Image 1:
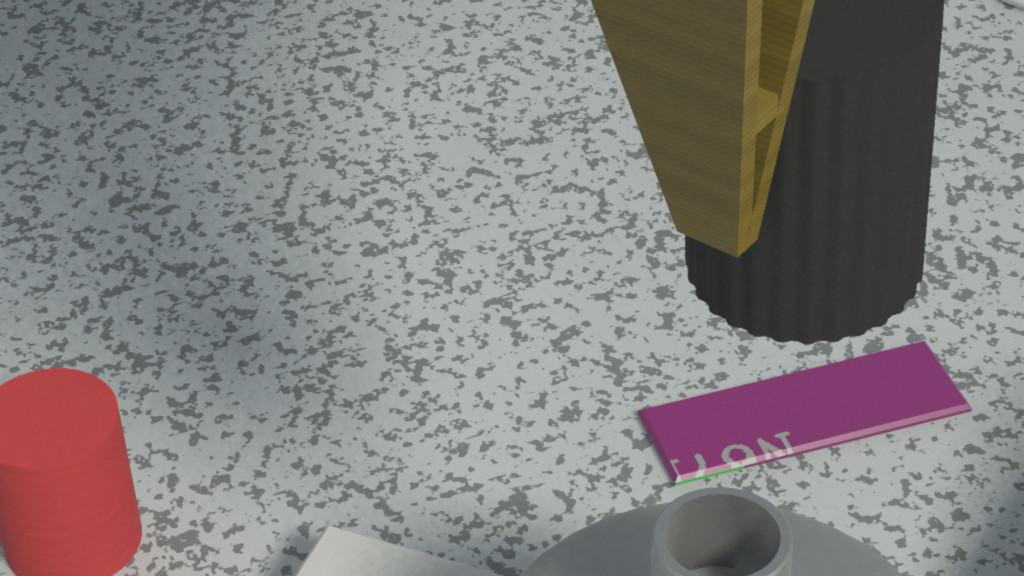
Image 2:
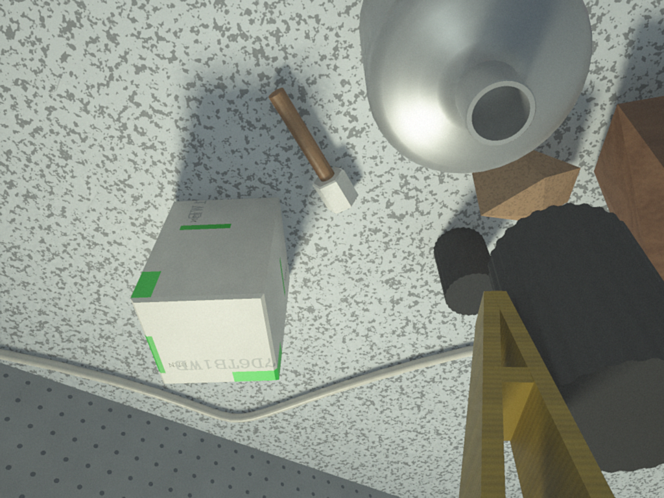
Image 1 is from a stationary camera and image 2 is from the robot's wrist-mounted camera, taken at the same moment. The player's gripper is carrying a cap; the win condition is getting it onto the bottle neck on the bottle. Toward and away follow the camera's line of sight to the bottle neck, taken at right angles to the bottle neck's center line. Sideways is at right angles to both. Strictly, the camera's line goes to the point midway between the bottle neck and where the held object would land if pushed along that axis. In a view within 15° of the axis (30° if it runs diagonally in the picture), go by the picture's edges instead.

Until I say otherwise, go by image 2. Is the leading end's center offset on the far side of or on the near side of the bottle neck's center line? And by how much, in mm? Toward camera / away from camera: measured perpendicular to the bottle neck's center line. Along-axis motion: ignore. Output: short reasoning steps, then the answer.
Image 2: leading end at [558, 260], bottle neck at [500, 114]
Image 1: leading end at [803, 261], bottle neck at [722, 535]
Let g be the gap along the axis, d the offset away from image 2's camera, and s the offset to the right in image 2
s ≈ -3.7 mm
In image 2 it looks 22.5 mm out along the axis: 0.48 g + 0.88 d + 0.03 s = 22.5
In image 1 it looks 23.5 mm out along the axis: 0.69 g + 0.08 d + 0.72 s = 23.5
Solving: g = 37.3 mm, d = 5.3 mm
Answer: far side, 5.3 mm
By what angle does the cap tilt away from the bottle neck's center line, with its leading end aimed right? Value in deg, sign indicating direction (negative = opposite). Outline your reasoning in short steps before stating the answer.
Leading end at [558, 260]
20 mm back along its center line: [606, 368]
If it were straight, that would be at [616, 369]
The difference has a component of 8.6 px left
At about 9.26 px/mm, that's 8.6 / 9.26 = 0.9 mm
Its rear end leans asin(0.9 / 20) = 3° that way, so its leading end points right
Answer: 3
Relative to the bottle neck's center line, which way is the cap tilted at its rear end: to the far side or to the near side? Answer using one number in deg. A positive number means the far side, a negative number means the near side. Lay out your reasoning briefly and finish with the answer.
Leading end at [558, 260]
20 mm back along its center line: [606, 368]
If it were straight, that would be at [616, 369]
The difference has a component of 4.1 px to the near side
At about 5.35 px/mm, that's 4.1 / 5.35 = 0.8 mm
Its rear end leans asin(0.8 / 20) = 2° that way, so its leading end points to the far side
Answer: -2
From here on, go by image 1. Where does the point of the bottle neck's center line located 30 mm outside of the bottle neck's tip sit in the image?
[733, 301]
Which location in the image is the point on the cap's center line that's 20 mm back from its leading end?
[809, 73]
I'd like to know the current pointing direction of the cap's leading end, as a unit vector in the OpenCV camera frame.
[0.07, 0.73, 0.68]
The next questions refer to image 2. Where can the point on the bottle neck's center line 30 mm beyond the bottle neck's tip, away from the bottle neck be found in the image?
[551, 195]
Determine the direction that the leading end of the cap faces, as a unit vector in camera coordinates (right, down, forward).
[0.06, -0.61, 0.79]
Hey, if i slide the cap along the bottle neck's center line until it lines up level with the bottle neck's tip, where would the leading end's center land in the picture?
[495, 144]
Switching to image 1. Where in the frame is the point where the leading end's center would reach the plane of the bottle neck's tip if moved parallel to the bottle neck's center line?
[782, 562]
